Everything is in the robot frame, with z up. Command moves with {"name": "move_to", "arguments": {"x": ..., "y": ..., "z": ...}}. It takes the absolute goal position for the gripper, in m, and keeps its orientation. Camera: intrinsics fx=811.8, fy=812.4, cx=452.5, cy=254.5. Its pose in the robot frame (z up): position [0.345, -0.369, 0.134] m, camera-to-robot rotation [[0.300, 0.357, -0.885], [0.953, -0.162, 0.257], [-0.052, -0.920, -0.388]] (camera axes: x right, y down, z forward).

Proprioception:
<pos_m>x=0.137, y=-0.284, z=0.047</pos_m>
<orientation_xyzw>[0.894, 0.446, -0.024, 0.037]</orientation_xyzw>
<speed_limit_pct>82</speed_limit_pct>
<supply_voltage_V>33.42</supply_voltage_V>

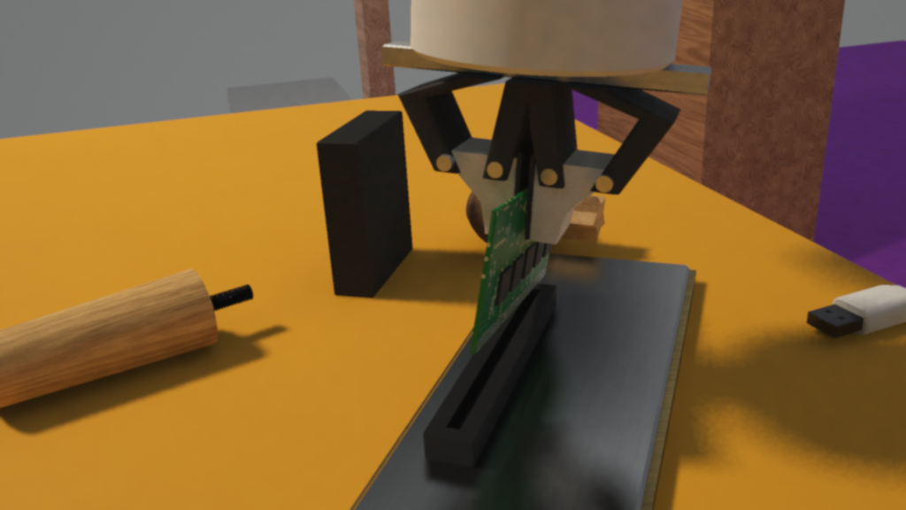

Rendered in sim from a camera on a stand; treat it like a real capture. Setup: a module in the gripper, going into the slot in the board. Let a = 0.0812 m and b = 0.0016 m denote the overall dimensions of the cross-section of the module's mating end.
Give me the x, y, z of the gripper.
x=0.137, y=-0.284, z=0.047
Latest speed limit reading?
82%
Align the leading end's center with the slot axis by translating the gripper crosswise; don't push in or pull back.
{"name": "move_to", "arguments": {"x": 0.147, "y": -0.292, "z": 0.047}}
